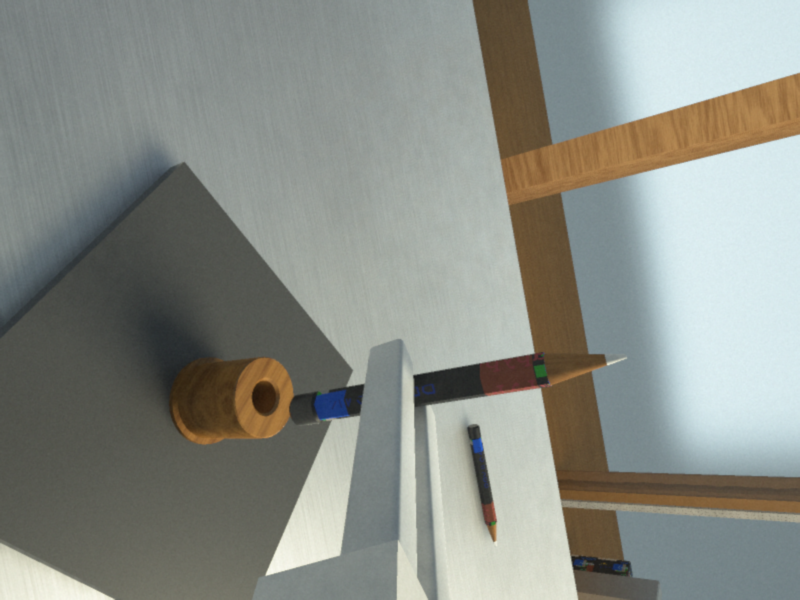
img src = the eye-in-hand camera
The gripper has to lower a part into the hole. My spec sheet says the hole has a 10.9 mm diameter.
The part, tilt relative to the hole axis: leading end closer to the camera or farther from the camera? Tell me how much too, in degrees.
9 deg closer
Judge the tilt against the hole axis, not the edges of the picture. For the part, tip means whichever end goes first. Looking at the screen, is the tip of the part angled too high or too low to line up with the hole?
Too low
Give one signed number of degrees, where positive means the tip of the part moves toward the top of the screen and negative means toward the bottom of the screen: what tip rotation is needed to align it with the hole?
6
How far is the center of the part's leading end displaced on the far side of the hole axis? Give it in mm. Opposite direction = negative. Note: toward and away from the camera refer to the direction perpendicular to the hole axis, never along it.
-6.6
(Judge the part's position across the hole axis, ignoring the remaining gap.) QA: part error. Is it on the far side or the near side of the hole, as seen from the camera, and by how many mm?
Near side, 6.6 mm
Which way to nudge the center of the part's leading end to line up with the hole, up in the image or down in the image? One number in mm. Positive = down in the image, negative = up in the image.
-4.8
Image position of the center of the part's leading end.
(296, 410)
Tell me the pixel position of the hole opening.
(266, 396)
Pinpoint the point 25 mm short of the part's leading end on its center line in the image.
(370, 398)
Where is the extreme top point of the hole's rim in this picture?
(266, 380)
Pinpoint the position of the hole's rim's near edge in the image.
(253, 397)
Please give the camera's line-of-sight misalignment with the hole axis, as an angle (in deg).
44
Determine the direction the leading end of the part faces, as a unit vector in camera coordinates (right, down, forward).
[-0.91, 0.21, 0.35]
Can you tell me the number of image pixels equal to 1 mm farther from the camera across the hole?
2.3
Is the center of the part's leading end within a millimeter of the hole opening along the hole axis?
no
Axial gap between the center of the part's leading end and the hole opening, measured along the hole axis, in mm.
19.4 mm
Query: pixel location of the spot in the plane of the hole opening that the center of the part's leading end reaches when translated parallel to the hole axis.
(250, 412)
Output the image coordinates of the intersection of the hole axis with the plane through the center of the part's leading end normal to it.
(310, 394)
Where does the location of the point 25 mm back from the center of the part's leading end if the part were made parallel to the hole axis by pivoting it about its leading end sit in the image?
(364, 408)
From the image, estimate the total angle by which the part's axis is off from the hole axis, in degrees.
11
